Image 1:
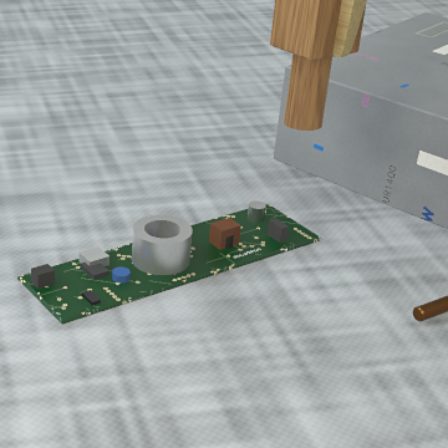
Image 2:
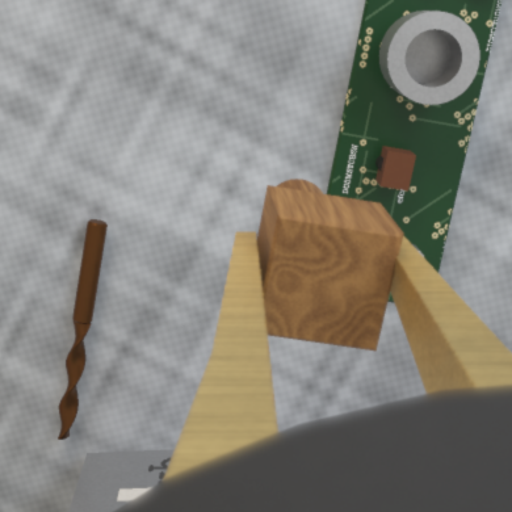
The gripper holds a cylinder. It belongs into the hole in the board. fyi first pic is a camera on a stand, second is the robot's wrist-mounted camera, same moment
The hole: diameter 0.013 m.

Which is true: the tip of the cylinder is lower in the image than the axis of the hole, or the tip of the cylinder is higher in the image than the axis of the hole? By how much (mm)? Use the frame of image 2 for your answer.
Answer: Lower, 25.7 mm
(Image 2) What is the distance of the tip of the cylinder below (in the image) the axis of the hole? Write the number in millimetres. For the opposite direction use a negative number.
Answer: 25.7
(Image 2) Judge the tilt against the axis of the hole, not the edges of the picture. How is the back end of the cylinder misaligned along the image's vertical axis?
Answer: Tilted down
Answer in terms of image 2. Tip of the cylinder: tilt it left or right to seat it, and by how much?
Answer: Right by 3°
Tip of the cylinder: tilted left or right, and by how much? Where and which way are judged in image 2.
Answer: Left by 3°
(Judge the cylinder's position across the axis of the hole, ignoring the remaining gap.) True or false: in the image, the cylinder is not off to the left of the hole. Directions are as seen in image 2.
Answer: False
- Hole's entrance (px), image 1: (162, 229)
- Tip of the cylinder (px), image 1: (302, 124)
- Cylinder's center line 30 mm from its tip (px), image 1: (316, 29)
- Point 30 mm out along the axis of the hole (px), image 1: (167, 151)
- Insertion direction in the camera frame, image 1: [0.00, 0.83, 0.55]
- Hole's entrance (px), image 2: (433, 58)
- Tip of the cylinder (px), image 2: (295, 209)
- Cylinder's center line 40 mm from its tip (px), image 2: (326, 279)
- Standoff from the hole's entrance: 44.1 mm
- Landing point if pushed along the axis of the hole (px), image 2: (283, 170)
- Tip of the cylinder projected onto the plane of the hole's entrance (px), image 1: (285, 243)
